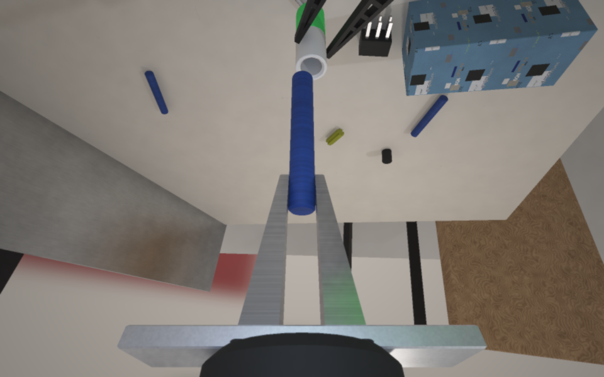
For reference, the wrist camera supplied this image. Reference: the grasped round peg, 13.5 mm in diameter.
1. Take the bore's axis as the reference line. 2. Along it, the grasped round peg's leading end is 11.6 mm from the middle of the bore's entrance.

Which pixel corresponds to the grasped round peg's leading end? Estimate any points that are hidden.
[302, 78]
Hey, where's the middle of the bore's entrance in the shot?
[311, 68]
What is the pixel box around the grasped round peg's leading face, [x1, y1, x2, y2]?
[293, 70, 311, 85]
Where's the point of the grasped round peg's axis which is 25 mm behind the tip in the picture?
[302, 107]
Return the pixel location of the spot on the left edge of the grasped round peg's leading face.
[293, 78]
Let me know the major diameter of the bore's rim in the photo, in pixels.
22
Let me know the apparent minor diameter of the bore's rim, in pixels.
18
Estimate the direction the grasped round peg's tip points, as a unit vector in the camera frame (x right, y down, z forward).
[0.00, -0.89, 0.45]
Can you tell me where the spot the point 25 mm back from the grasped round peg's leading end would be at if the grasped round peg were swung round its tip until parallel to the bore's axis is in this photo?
[302, 108]
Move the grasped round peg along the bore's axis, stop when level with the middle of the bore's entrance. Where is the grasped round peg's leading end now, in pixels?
[302, 65]
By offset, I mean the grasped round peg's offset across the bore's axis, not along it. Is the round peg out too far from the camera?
No
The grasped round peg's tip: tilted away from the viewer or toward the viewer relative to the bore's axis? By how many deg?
3.0° away
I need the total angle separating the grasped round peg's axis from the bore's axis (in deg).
3.0
